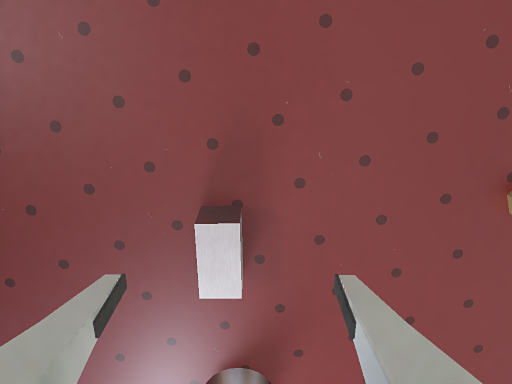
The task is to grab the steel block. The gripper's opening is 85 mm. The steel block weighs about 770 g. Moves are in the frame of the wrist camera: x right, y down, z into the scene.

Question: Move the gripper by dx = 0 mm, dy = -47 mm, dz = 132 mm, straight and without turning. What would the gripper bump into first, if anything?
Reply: Nothing

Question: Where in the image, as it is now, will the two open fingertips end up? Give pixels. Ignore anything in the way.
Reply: [185, 178] and [298, 178]
